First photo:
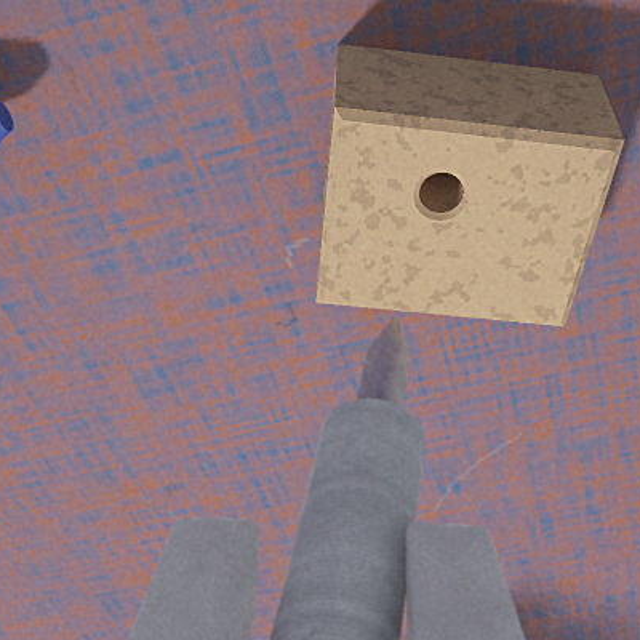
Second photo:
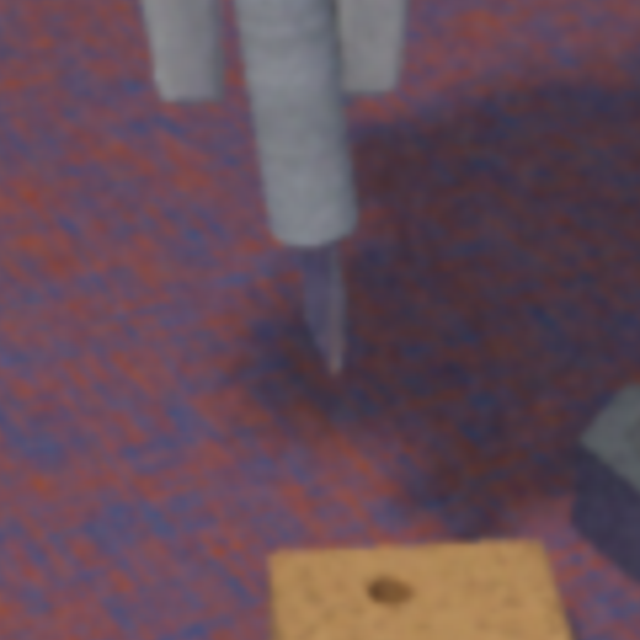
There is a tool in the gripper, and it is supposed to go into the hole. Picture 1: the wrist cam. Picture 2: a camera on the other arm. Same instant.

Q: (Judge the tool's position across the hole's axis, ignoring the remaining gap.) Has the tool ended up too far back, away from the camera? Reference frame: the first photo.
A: No

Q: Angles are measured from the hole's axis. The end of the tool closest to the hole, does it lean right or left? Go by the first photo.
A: It leans right.

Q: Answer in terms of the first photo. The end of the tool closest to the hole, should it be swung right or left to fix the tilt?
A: It should be swung left.

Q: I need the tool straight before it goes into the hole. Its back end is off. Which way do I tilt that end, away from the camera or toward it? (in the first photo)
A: Away from the camera.

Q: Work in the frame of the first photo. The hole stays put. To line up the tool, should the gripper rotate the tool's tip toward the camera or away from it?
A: Rotate the tip 2° toward the camera.

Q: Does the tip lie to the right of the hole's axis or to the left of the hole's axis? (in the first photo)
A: Left

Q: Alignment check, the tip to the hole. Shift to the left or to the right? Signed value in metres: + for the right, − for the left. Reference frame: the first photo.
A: 0.0057
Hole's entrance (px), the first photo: (441, 195)
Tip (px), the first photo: (395, 319)
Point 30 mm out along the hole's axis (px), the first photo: (459, 361)
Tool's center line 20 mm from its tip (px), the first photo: (367, 466)
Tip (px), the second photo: (335, 374)
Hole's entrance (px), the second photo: (390, 587)
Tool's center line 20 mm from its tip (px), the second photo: (309, 191)
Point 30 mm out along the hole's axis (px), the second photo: (398, 349)
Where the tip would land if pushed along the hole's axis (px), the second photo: (334, 582)
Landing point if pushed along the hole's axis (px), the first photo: (389, 178)
